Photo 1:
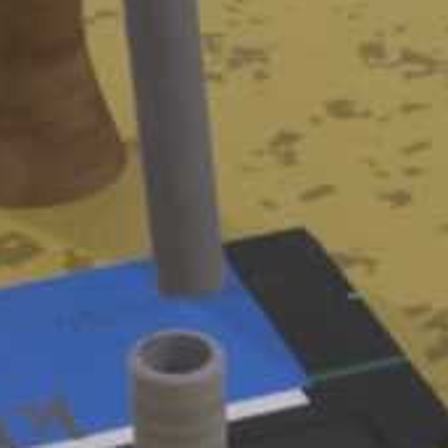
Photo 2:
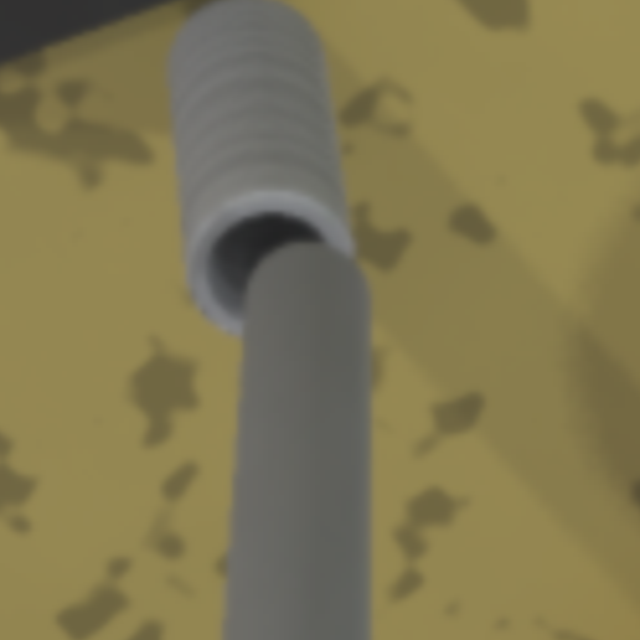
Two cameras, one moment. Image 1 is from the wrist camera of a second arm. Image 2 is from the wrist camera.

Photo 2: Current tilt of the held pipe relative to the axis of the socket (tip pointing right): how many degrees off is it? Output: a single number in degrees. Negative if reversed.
3
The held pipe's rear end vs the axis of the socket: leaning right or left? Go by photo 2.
left
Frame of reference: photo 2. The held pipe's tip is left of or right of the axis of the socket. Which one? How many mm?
right, 2 mm
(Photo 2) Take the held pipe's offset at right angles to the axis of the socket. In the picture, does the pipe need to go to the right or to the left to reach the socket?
It needs to go to the left.
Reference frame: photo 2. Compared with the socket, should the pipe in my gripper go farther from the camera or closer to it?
It should go farther from the camera.
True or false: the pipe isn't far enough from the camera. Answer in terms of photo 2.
True
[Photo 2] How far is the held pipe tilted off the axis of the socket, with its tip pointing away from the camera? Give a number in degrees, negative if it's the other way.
10
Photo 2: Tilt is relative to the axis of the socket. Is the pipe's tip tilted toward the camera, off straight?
No.
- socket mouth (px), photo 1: x=176, y=353
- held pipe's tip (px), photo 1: x=191, y=284
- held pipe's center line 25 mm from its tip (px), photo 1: x=164, y=44
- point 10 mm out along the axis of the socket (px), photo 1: x=172, y=270
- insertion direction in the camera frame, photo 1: [0.02, 0.76, 0.65]
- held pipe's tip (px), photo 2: x=308, y=302
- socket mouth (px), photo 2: x=270, y=270
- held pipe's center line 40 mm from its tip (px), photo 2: x=299, y=568
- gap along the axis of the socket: 7 mm
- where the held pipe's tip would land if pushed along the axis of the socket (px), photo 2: x=300, y=242
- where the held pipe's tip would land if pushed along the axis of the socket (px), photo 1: x=193, y=344
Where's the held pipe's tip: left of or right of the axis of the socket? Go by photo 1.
right
